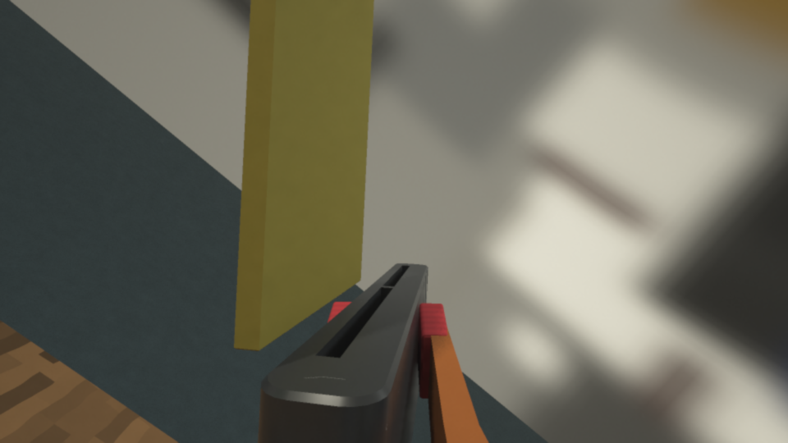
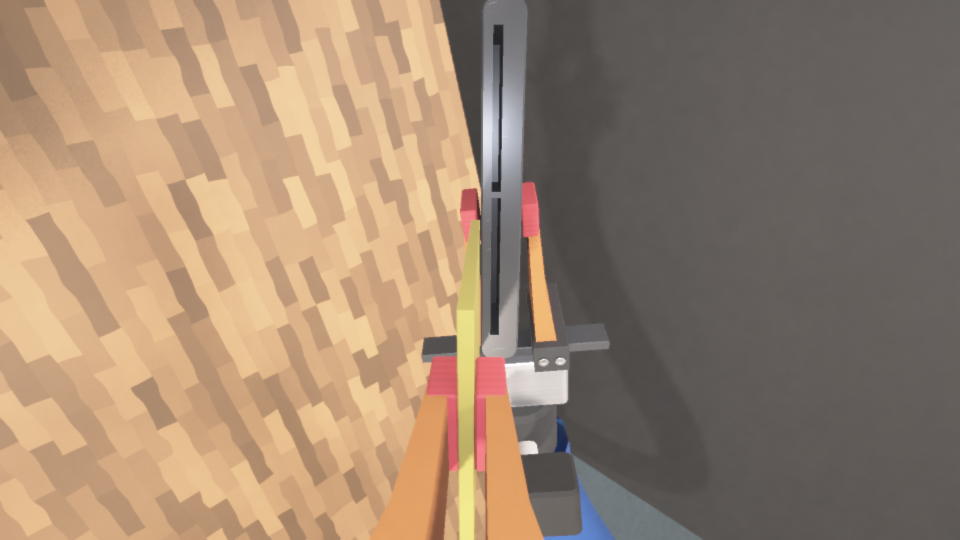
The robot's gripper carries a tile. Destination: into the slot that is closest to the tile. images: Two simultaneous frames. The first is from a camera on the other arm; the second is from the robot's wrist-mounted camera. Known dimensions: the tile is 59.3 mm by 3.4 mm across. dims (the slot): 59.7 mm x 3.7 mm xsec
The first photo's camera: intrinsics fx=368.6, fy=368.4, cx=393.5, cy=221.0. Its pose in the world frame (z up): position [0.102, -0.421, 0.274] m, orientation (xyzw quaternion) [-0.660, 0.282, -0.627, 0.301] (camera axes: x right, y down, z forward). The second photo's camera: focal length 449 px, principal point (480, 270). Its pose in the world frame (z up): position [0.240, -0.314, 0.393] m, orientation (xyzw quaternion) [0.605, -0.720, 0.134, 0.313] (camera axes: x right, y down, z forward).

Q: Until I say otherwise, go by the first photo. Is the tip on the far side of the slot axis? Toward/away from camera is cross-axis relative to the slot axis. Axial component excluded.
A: no
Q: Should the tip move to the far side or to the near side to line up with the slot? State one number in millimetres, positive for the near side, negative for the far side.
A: -6.0
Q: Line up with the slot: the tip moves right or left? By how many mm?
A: right, 10.0 mm
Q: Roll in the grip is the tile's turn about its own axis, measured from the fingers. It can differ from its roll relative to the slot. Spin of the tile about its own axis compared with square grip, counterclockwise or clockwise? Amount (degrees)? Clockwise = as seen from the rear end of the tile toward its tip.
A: 0 degrees
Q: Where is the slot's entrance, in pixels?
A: (367, 309)
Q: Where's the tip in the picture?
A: (321, 302)
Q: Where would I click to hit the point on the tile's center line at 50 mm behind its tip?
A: (333, 60)
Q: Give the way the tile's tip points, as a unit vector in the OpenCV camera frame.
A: [-0.05, 1.00, 0.00]
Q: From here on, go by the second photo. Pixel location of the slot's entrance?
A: (495, 269)
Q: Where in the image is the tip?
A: (475, 290)
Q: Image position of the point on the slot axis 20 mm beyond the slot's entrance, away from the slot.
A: (496, 284)
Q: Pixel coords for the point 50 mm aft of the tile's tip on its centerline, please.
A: (472, 343)
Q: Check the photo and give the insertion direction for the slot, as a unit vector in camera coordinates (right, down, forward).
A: [0.01, -0.29, 0.96]
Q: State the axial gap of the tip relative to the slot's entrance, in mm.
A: 2.8 mm
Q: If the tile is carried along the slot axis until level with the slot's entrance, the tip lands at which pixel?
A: (475, 288)
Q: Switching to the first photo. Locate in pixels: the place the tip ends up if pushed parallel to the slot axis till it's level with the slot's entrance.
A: (320, 315)
